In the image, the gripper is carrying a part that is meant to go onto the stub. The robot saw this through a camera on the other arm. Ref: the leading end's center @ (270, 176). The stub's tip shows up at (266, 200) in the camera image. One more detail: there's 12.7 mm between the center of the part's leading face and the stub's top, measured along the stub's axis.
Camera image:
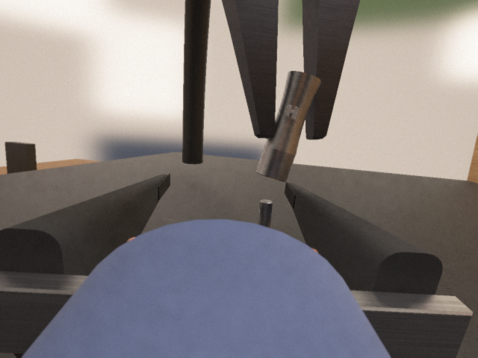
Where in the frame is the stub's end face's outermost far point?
(266, 199)
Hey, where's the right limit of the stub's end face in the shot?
(272, 201)
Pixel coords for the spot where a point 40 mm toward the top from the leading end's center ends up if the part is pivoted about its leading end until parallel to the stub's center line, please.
(279, 90)
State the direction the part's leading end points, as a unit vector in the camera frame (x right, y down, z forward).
[-0.30, 0.94, 0.15]
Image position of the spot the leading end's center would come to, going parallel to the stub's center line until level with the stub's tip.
(268, 202)
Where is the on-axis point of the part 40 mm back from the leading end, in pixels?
(298, 94)
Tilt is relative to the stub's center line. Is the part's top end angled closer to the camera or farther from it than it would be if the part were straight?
It's angled farther from the camera.
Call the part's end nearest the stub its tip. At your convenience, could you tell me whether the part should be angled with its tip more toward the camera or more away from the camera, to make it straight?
Away
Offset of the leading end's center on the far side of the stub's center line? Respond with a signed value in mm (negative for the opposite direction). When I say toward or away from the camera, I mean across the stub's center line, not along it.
-2.2
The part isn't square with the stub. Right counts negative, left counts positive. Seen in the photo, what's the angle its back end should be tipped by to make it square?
13°
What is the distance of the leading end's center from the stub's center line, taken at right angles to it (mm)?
2.5 mm
